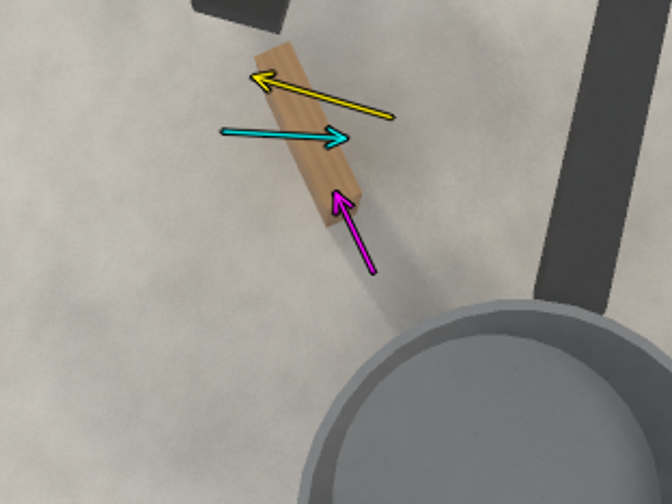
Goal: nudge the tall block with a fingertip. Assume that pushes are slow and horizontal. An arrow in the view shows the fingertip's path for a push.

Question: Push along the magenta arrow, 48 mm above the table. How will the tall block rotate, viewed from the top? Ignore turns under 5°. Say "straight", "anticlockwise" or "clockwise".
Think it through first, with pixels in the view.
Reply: The push goes from [373, 272] to [336, 194].
In the view, it goes mostly up.
The center of mass is at [309, 141]. Projected to the push's height, it's at [308, 135].
The push's line passes through the center of mass.
Pushing up, through the center of mass, slides it with almost no turn.
Answer: straight
